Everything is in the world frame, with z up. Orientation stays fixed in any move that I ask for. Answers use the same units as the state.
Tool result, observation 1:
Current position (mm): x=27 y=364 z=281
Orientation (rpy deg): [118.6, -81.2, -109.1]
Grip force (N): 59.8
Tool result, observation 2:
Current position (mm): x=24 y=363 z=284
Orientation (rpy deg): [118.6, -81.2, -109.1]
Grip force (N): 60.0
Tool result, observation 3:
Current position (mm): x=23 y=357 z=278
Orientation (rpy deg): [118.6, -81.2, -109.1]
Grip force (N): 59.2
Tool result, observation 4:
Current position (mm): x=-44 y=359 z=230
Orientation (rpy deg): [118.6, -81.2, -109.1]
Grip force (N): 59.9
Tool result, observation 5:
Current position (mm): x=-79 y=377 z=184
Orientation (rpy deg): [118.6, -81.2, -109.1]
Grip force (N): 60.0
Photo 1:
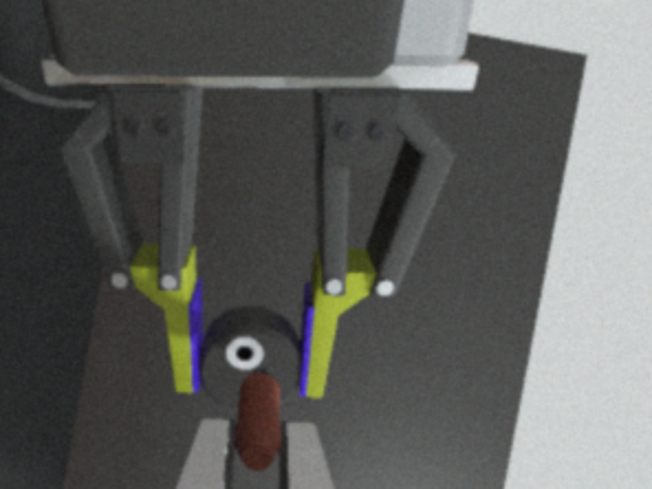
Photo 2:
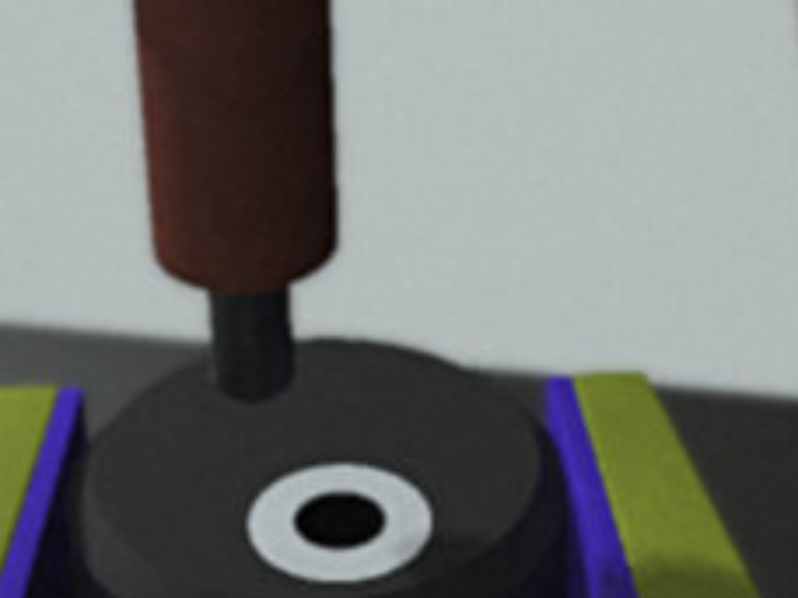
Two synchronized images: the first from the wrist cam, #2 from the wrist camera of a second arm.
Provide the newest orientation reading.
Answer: [118.6, -81.2, -109.1]
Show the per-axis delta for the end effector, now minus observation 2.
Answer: x=-103 y=14 z=-100
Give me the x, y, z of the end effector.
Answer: x=-79 y=377 z=184
